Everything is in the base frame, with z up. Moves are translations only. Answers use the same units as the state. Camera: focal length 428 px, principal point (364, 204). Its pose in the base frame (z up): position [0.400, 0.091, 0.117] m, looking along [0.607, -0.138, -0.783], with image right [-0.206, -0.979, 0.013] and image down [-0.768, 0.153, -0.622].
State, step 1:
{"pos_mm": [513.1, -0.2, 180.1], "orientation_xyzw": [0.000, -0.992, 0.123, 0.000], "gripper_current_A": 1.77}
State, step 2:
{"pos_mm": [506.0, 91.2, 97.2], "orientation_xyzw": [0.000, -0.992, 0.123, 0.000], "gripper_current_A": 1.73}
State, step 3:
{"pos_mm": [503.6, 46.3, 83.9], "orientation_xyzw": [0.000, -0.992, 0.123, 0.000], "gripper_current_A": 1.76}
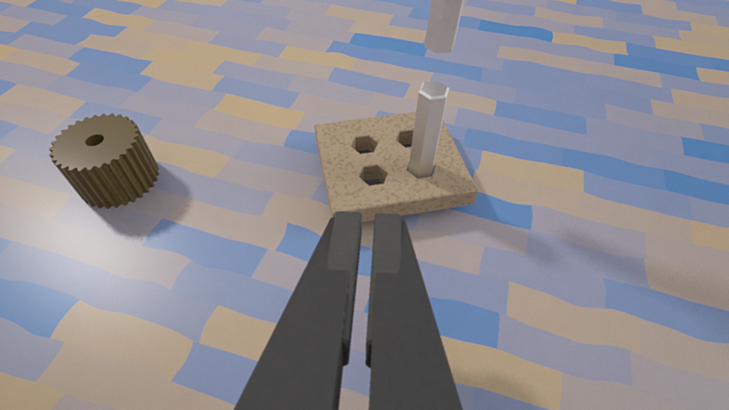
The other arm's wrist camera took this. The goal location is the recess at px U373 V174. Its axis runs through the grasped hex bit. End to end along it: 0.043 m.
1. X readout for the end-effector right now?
503.6
